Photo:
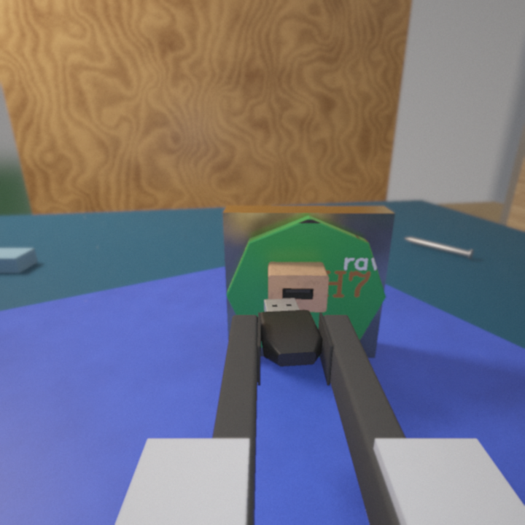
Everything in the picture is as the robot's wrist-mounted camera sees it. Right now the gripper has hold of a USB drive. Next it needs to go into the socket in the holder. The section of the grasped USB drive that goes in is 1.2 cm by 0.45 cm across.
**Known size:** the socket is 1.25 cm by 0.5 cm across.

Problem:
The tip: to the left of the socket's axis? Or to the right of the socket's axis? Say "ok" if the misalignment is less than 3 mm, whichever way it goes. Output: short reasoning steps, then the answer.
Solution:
Tip at [279, 303], socket at [297, 293]
Gap along the axis ≈ 4.7 mm
Pushed straight in, it lands at [279, 298]
Its miss has a component of 19.0 px left
Scale that way ≈ 2.51 px/mm
Offset = 19.0 / 2.51 = 7.6 mm
So: Left
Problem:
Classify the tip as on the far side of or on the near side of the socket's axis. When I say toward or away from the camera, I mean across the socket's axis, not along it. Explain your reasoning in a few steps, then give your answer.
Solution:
Tip at [279, 303], socket at [297, 293]
Gap along the axis ≈ 4.7 mm
Pushed straight in, it lands at [279, 298]
Its miss has a component of 2.5 px to the far side
Scale that way ≈ 2.25 px/mm
Offset = 2.5 / 2.25 = 1.1 mm
So: Far side
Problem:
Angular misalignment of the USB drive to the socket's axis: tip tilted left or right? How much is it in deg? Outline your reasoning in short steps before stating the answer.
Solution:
Tip at [279, 303]
30 mm back along its center line: [293, 348]
If it were straight, that would be at [281, 349]
The difference has a component of 11.7 px right
At about 3.26 px/mm, that's 11.7 / 3.26 = 3.6 mm
Its tail end leans asin(3.6 / 30) = 7° that way, so its tip points left
So: Left, 7°
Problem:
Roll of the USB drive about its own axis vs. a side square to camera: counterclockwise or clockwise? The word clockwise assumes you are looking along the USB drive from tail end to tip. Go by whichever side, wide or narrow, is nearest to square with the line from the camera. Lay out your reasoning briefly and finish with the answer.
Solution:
Across its tip, its midline runs from [264, 304] to [294, 303]
Square to the camera, that would run from [264, 308] to [294, 299]
So it's rolled about 16° clockwise
So: Clockwise
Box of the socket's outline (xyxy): [282, 288, 313, 299]
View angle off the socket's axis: 27°
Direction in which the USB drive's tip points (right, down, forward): [-0.10, -0.35, 0.93]
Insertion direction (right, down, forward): [0.02, -0.36, 0.93]
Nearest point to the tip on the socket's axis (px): [298, 299]
